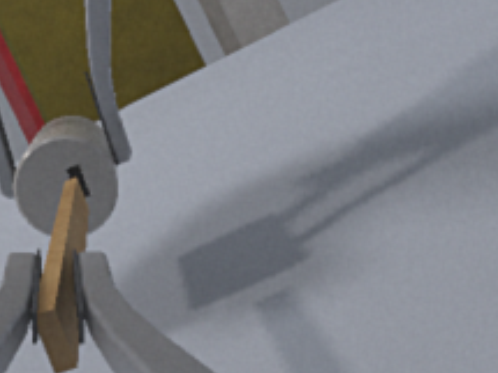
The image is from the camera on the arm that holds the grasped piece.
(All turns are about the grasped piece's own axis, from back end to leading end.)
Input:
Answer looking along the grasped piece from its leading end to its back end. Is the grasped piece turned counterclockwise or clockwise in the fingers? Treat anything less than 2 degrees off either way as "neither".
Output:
clockwise
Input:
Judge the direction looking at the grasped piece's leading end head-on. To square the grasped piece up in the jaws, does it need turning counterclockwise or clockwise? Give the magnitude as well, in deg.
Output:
counterclockwise, 21 degrees
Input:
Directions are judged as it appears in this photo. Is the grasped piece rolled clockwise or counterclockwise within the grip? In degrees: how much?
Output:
counterclockwise, 21 degrees
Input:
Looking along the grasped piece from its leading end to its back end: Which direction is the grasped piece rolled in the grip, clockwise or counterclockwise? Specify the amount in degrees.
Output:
clockwise, 21 degrees
